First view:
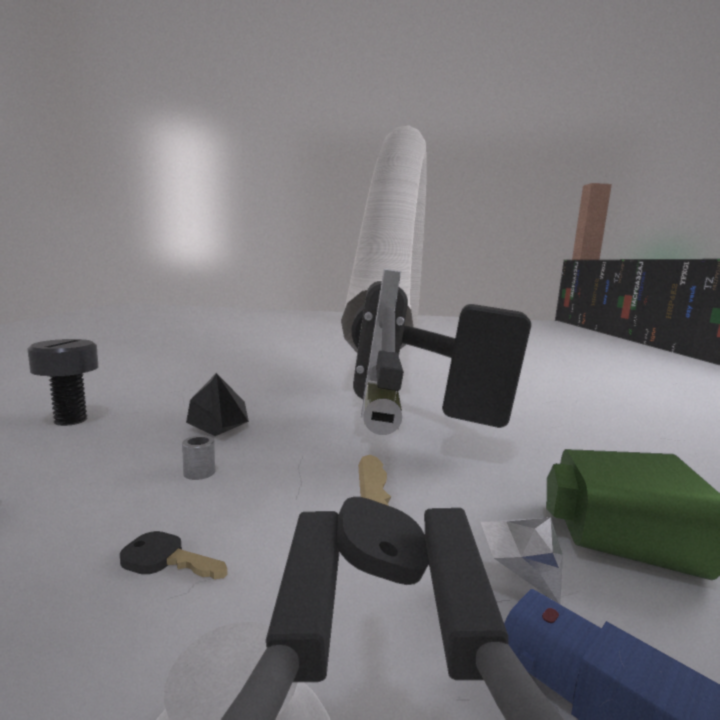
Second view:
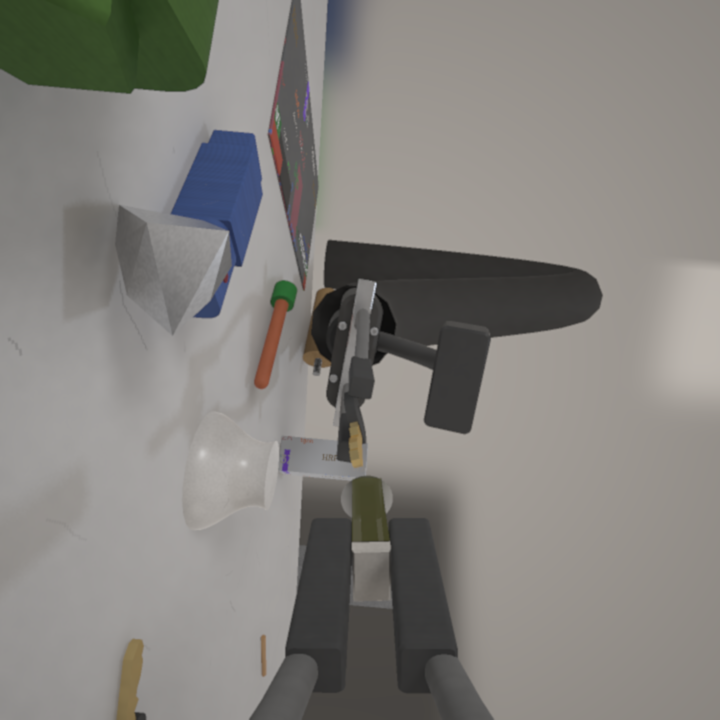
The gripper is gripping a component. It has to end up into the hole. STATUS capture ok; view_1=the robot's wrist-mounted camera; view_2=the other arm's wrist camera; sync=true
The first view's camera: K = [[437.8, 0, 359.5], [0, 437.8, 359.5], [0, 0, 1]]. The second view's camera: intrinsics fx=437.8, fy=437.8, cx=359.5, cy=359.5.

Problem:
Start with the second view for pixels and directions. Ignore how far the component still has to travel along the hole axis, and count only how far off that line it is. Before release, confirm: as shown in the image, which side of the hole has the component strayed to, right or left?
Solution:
Left
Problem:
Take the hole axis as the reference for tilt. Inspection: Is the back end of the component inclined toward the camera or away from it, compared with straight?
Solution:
The back end is inclined 4° toward the camera.
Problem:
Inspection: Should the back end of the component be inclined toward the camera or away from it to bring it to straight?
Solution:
The back end should be inclined 4° away from the camera.
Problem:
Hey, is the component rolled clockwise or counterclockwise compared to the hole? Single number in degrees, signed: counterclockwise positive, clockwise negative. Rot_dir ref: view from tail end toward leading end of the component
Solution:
-14
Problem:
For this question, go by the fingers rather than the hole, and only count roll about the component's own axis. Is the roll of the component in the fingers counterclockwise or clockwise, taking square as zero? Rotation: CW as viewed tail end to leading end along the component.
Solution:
Clockwise
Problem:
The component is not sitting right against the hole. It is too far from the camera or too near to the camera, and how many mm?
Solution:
Too far from the camera, by 3 mm.
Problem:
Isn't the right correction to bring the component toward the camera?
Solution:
Yes
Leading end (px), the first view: (371, 459)
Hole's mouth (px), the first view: (382, 417)
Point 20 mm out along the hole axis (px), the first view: (384, 443)
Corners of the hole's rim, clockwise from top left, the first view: (372, 411), (394, 414), (393, 423), (370, 420)
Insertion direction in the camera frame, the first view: [0.03, -0.26, 0.97]
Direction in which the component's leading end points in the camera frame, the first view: [-0.04, -0.26, 0.96]
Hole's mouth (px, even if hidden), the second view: (366, 499)
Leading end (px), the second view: (356, 462)
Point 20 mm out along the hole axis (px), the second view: (364, 462)
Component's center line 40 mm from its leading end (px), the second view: (355, 410)
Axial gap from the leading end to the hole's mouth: 27 mm
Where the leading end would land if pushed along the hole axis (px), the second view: (357, 511)
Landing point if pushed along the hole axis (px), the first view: (371, 422)
